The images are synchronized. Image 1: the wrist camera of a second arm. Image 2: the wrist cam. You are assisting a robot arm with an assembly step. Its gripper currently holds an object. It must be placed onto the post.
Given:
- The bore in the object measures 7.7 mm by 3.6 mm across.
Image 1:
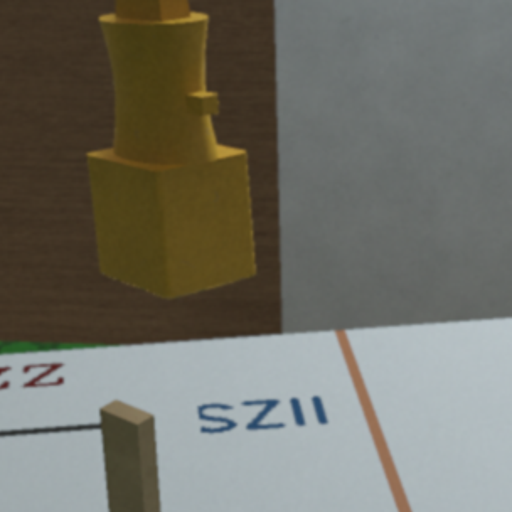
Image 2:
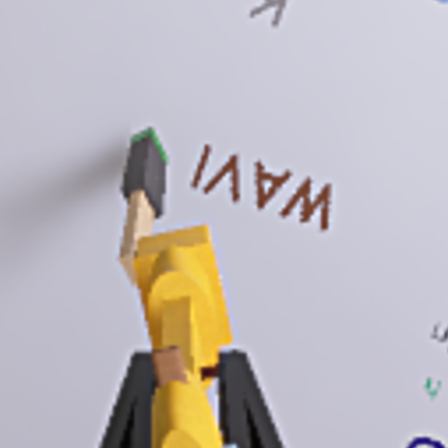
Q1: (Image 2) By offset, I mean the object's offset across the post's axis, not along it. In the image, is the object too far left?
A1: No
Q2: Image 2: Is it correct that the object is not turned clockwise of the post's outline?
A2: No
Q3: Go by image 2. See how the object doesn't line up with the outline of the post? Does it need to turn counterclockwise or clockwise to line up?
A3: counterclockwise
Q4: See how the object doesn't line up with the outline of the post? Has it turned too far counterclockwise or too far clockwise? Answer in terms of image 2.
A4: clockwise
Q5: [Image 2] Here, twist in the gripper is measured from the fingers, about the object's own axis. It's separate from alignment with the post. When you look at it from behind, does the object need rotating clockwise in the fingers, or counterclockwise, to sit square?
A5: clockwise
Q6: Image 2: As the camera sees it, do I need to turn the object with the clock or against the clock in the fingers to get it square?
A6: with
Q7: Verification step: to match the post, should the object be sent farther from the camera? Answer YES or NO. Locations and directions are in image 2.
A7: YES
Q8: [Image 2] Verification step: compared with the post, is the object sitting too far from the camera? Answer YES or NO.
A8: NO
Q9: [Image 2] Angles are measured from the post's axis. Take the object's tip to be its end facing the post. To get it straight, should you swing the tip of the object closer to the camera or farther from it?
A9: closer
